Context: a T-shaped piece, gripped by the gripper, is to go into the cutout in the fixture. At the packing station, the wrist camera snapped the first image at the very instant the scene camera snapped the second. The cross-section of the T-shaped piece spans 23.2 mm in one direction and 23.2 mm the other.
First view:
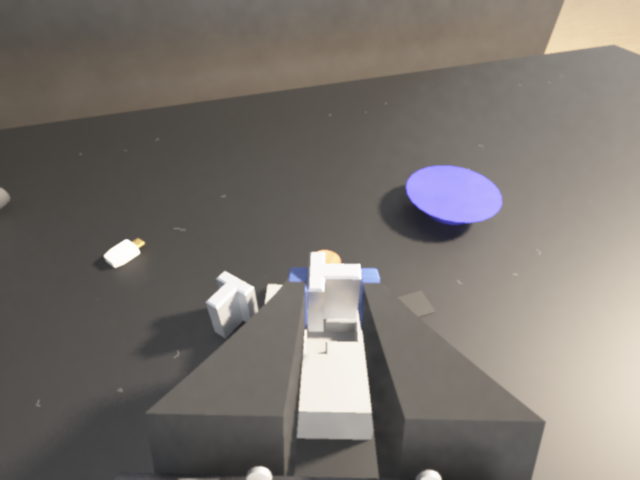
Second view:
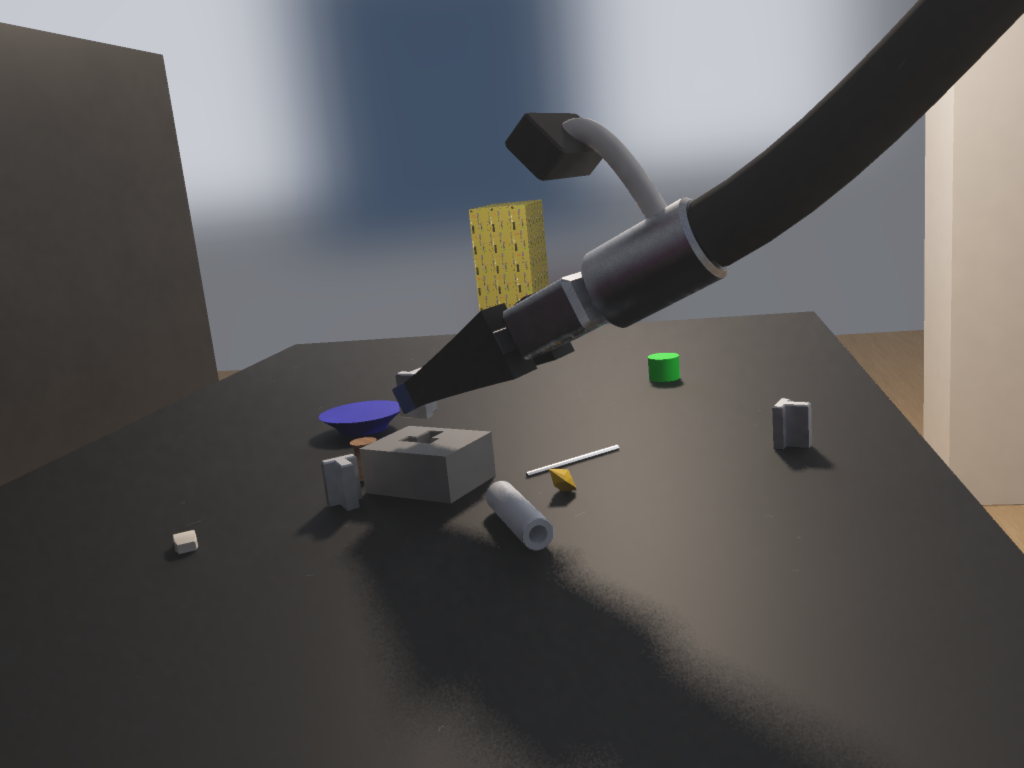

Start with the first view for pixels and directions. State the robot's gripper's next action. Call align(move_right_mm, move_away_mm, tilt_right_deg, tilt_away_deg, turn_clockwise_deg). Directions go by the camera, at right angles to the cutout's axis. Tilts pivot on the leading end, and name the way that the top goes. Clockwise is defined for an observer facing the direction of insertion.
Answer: align(-0.4, 0.2, 0, 0, 0)
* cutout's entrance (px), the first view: (330, 330)
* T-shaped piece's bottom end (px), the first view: (332, 312)
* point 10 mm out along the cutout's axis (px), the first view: (331, 319)
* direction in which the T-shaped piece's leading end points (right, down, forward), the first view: [0.00, 0.72, 0.70]
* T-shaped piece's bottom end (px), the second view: (423, 414)
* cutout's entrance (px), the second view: (425, 436)
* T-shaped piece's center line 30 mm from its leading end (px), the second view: (418, 373)
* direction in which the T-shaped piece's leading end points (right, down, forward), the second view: [0.09, 0.97, 0.22]
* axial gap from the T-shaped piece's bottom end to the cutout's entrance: 16.2 mm
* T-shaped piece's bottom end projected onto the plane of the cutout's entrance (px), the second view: (426, 436)
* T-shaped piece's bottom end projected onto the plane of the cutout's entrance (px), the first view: (331, 331)
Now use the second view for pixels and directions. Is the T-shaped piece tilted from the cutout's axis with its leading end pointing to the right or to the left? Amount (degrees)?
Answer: 0 degrees
